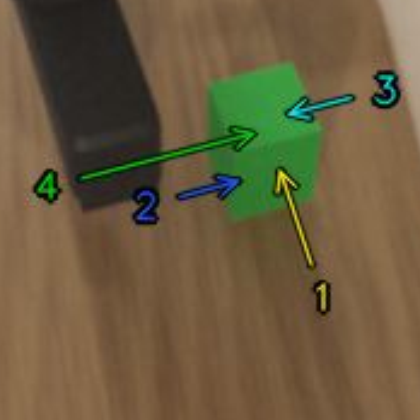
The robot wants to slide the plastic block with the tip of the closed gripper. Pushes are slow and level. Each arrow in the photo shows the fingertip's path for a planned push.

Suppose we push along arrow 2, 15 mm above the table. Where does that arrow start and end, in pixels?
From (179, 196) to (237, 181)

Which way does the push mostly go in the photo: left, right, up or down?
right

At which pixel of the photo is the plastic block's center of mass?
(261, 142)

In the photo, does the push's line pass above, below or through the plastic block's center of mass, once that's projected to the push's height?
Below it

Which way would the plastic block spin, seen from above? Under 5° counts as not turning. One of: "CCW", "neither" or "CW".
CCW
